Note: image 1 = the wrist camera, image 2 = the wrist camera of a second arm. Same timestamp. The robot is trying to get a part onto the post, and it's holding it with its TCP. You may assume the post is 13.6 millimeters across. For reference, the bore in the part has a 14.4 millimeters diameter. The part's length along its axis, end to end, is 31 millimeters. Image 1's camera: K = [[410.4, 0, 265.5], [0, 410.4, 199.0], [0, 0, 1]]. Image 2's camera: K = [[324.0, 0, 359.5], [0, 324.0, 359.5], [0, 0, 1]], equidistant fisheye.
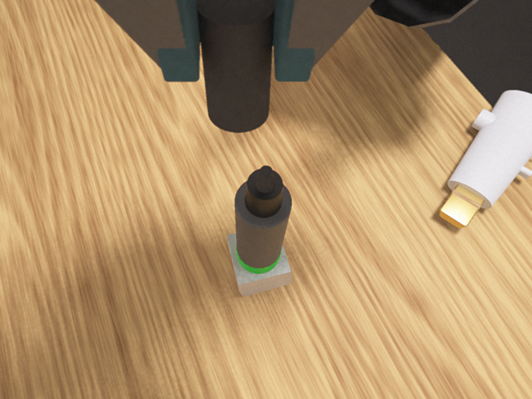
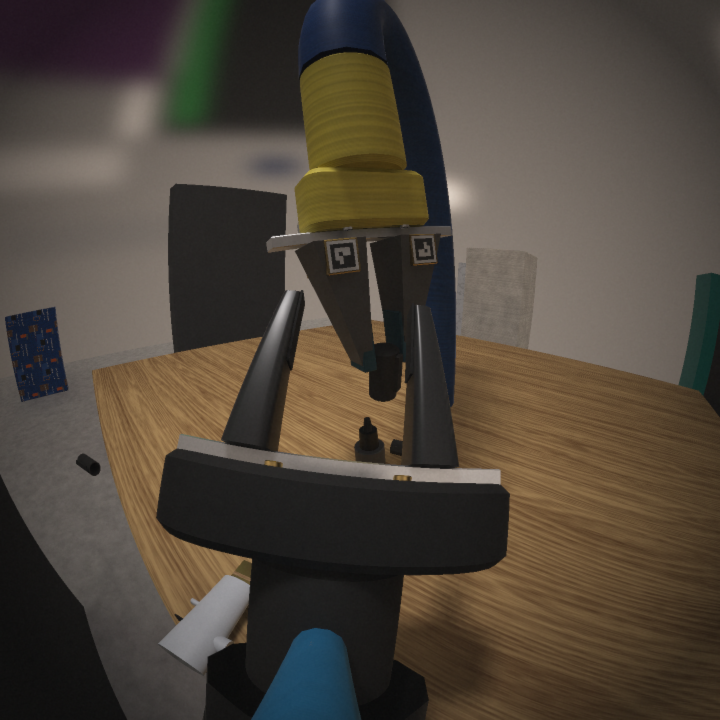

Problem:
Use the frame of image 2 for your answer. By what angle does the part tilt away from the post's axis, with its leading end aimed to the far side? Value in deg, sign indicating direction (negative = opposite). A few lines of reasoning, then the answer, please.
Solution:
Leading end at (382, 393)
30 mm back along its center line: (384, 351)
If it were straight, that would be at (379, 348)
The difference has a component of 2.6 px to the near side
At about 0.57 px/mm, that's 2.6 / 0.57 = 4.6 mm
Its back end leans asin(4.6 / 30) = 9° that way, so its leading end points to the far side
Answer: +9

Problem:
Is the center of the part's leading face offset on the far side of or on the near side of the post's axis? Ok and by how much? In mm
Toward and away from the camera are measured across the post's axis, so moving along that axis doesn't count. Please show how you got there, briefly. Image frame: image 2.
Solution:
Image 2: leading end at (382, 393), post at (367, 418)
Image 1: leading end at (238, 111), post at (266, 170)
Let g be the gap along the axis, d the offset away from image 2's camera, and s the offset to the right in image 2
s ≈ 11.0 mm
In image 2 it looks 14.5 mm out along the axis: 0.86 g + 0.52 d - 0.02 s = 14.5
In image 1 it looks 15.7 mm out along the axis: 0.5 g - 0.82 d + 0.28 s = 15.7
Solving: g = 19.3 mm, d = -3.6 mm
Answer: near side, 3.6 mm

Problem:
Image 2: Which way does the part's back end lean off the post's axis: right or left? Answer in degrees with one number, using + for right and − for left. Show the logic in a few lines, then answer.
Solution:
Leading end at (382, 393)
30 mm back along its center line: (384, 351)
If it were straight, that would be at (379, 348)
The difference has a component of 3.9 px right
At about 1.72 px/mm, that's 3.9 / 1.72 = 2.3 mm
Its back end leans asin(2.3 / 30) = 4° that way, so its leading end points left
Answer: +4
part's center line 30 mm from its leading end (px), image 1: (236, 8)
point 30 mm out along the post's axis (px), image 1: (271, 110)
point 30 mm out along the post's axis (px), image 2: (363, 377)
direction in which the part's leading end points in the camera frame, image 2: [0.00, 0.87, 0.50]
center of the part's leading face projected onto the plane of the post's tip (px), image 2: (384, 420)
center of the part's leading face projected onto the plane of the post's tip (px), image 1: (239, 149)

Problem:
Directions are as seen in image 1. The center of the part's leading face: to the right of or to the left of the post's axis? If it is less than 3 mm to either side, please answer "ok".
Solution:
left

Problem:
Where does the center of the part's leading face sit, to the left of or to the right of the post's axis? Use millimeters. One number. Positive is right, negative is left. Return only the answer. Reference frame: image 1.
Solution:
-8.8
